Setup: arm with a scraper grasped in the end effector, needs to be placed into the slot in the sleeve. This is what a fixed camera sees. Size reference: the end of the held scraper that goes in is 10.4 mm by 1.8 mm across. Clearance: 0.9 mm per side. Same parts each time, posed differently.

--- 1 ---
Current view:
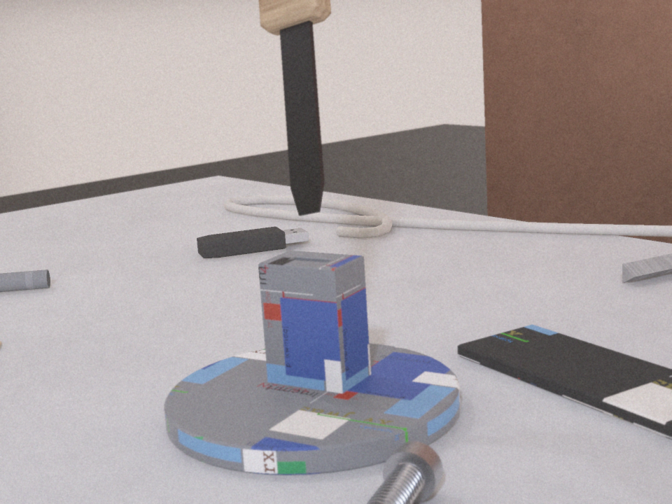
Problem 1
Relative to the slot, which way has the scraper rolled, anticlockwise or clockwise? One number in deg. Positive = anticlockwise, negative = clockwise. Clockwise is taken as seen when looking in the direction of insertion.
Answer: -2
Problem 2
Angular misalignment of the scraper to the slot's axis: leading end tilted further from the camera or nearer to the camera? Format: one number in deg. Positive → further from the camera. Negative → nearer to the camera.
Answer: -22
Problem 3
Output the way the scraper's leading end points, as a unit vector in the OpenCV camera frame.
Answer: [0.07, 0.99, -0.15]

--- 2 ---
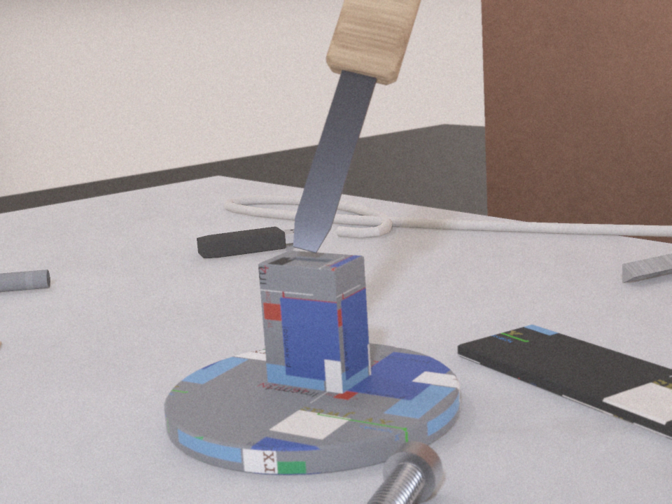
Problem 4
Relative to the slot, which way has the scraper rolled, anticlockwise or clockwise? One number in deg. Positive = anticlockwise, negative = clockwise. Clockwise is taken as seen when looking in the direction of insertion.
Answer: 23
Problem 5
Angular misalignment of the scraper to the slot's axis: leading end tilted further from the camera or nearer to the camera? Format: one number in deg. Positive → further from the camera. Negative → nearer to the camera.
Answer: -28
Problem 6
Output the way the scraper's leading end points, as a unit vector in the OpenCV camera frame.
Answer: [-0.28, 0.93, -0.25]

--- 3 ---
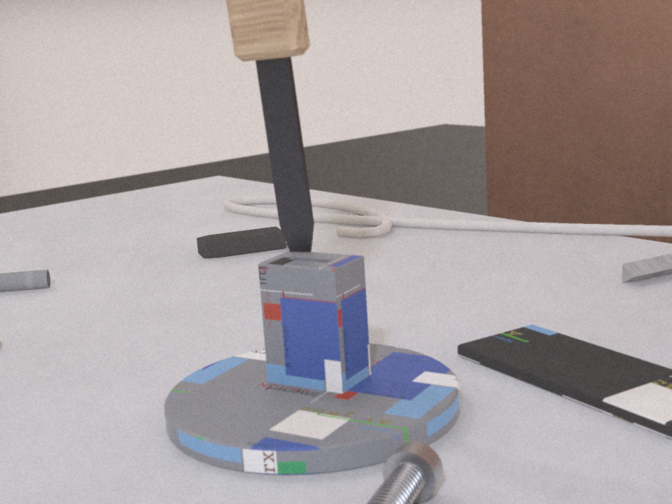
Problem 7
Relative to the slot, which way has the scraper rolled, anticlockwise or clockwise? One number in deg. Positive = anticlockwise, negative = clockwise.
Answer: 2
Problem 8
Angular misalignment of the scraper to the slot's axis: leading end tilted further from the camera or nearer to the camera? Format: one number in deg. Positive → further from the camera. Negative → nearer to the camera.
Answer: 1
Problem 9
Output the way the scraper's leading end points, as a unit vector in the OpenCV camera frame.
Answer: [0.13, 0.96, 0.24]

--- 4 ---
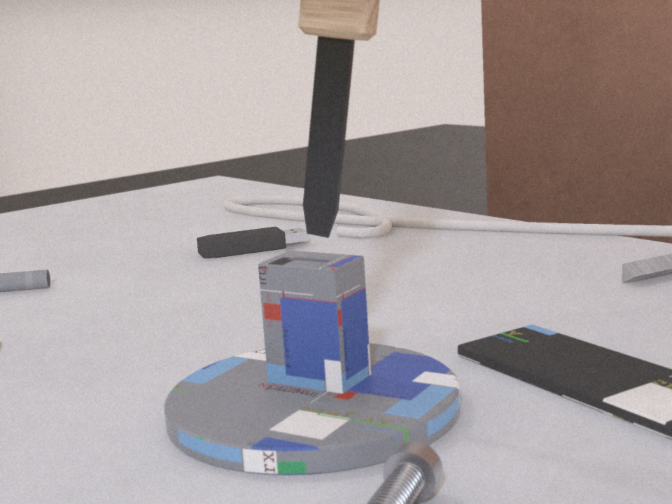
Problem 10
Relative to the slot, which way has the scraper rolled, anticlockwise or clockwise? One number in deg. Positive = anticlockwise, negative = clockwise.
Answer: 3
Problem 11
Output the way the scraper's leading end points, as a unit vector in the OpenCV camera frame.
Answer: [-0.09, 0.97, 0.22]
